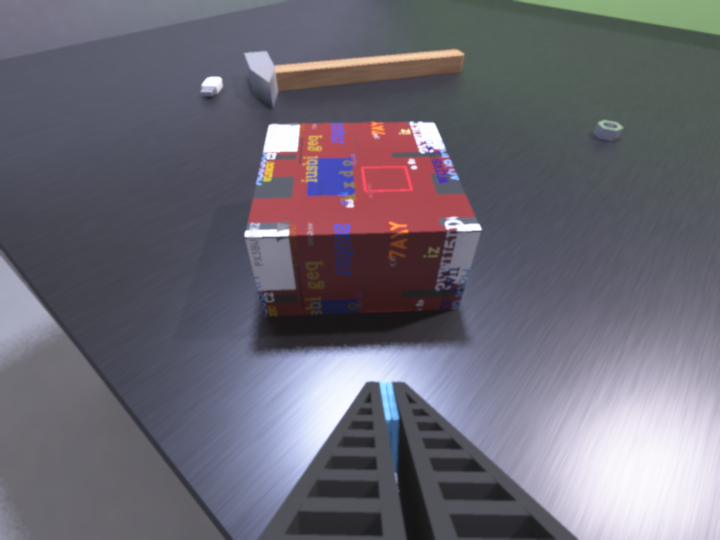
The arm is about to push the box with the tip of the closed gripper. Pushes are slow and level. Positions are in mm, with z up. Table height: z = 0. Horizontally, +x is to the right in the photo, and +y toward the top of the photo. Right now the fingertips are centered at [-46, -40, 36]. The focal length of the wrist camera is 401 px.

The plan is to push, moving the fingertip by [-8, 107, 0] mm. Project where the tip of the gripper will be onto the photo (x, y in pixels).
[361, 221]

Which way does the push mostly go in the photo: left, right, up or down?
up

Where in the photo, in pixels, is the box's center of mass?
[357, 209]

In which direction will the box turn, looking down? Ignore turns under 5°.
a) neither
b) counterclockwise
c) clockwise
a
